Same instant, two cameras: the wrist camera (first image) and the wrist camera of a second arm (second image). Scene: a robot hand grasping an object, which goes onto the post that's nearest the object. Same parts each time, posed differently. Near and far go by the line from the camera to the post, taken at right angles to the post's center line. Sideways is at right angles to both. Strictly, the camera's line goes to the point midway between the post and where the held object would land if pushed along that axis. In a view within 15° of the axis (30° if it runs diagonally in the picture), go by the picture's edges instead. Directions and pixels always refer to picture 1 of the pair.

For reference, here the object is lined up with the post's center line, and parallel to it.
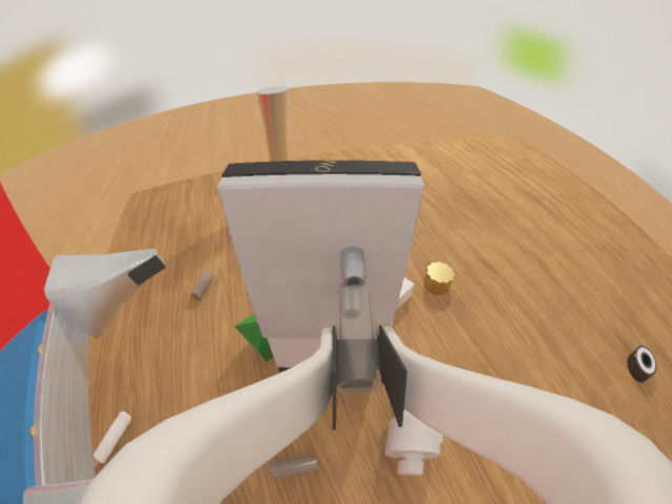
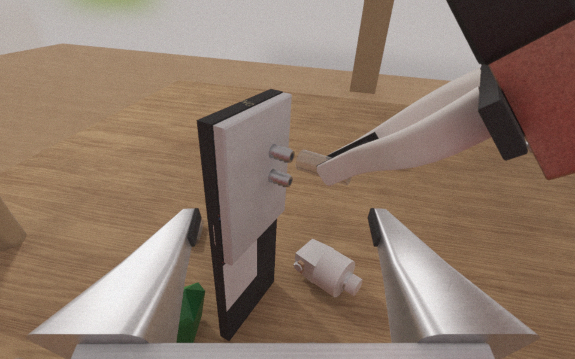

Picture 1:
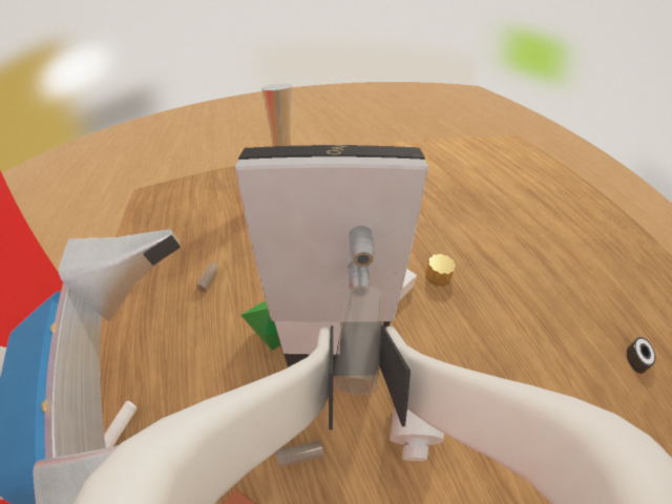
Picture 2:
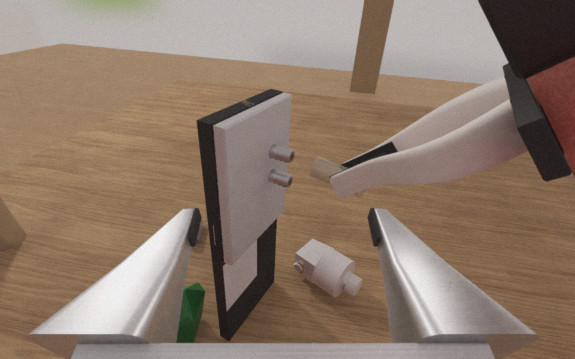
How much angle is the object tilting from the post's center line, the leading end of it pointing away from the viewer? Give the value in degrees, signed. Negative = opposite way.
1.8

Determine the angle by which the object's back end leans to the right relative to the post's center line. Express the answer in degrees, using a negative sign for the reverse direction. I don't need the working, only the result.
-9.1

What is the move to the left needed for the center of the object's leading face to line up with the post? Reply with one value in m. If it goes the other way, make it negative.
-0.0003
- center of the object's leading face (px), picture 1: [365, 297]
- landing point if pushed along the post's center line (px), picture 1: [362, 263]
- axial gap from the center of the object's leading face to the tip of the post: 0.0157 m

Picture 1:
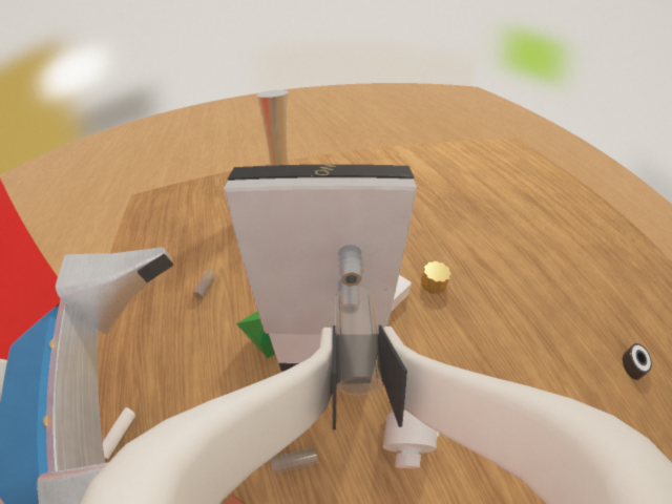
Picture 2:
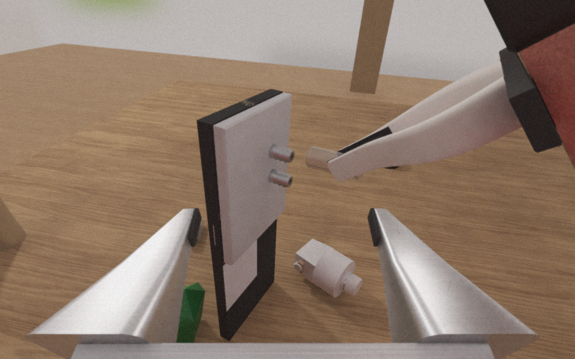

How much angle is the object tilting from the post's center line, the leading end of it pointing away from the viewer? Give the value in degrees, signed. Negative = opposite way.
2.7

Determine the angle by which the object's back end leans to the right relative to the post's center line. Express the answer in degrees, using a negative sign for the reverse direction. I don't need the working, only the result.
0.5

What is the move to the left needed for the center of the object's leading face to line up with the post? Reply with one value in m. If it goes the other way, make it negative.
0.0005
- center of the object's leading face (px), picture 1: [354, 298]
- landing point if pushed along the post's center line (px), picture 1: [352, 272]
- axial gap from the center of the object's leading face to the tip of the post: 0.0115 m

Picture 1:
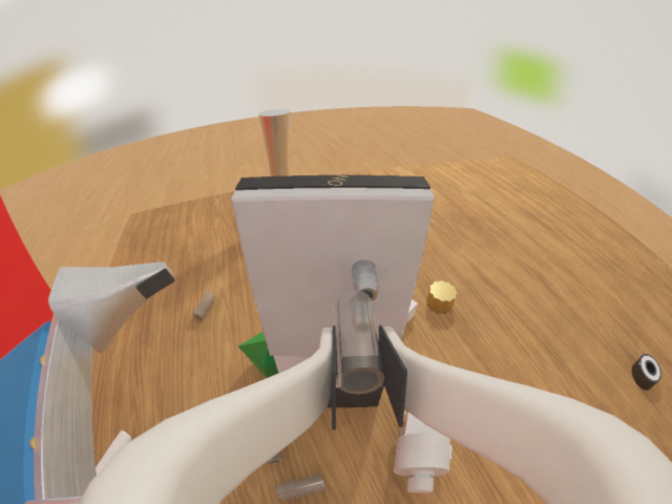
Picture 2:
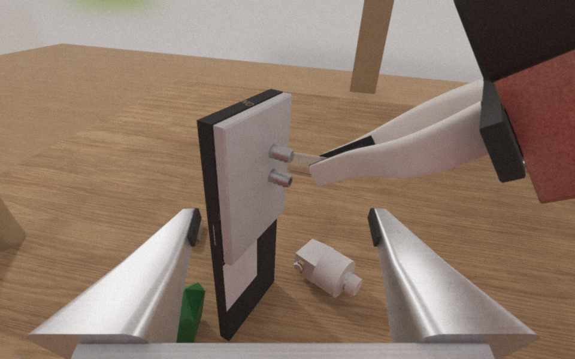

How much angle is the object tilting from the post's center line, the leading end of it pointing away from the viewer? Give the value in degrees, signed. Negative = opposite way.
7.0

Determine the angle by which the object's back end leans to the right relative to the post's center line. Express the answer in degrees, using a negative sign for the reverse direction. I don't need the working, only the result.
1.9

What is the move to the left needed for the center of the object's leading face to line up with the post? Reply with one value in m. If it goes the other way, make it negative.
-0.0052
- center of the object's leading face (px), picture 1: [352, 303]
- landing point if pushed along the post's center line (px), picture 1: [351, 297]
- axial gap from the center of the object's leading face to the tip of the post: 0.0029 m

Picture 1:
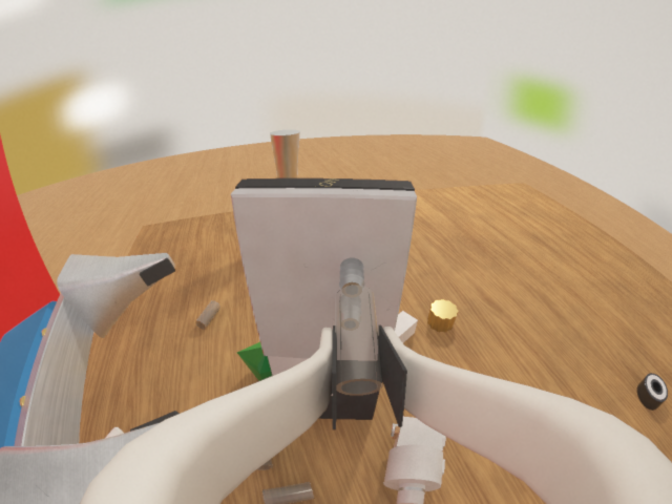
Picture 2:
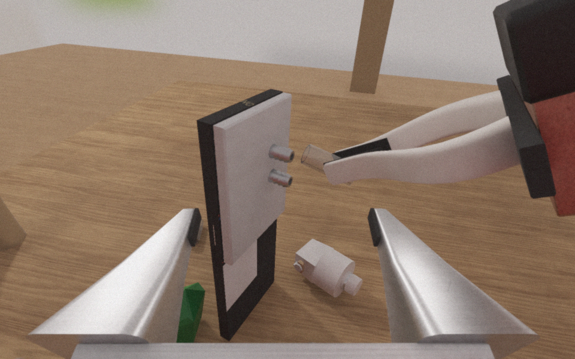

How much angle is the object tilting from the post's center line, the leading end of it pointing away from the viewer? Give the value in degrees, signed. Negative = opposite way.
-10.0

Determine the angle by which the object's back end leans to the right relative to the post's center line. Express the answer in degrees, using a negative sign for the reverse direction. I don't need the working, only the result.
1.7

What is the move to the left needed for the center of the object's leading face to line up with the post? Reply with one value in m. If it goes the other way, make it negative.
0.0008
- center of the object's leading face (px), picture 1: [354, 296]
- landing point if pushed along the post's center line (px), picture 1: [354, 280]
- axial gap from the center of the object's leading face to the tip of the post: 0.0085 m

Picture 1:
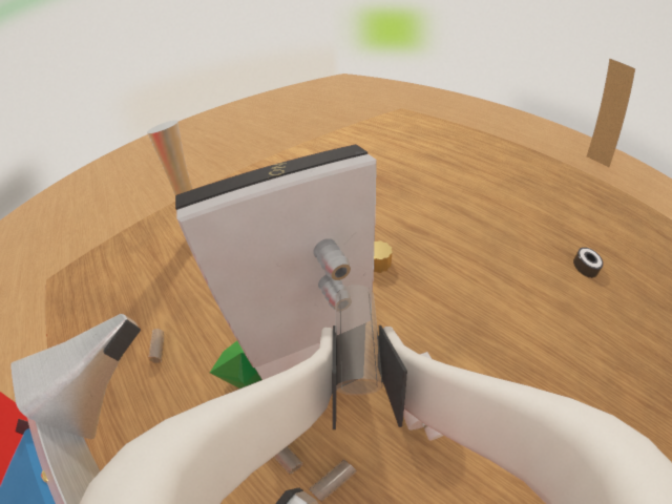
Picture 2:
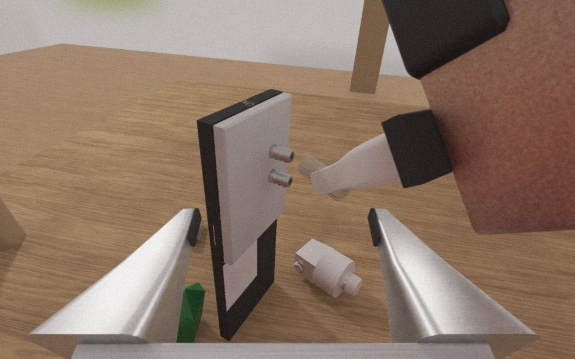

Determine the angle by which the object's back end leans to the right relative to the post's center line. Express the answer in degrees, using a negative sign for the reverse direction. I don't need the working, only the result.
-23.9
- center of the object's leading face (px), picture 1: [354, 296]
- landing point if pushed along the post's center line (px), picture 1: [341, 277]
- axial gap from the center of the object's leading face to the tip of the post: 0.0098 m
